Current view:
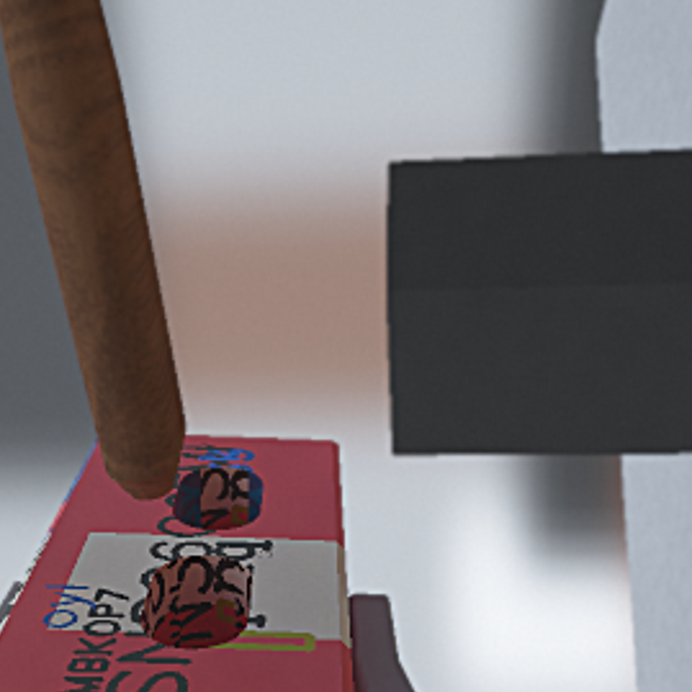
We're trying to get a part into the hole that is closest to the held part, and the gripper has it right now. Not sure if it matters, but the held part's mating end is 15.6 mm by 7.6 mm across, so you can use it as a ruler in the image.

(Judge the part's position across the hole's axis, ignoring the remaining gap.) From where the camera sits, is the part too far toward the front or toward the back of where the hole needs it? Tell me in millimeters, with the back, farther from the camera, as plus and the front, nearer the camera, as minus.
+1 mm

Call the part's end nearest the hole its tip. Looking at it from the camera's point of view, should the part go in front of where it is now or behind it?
front

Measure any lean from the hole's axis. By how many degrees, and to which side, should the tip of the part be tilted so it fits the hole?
9° to the left

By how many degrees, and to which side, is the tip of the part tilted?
9° to the right

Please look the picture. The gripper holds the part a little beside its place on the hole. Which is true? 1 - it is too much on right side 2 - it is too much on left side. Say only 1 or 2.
2
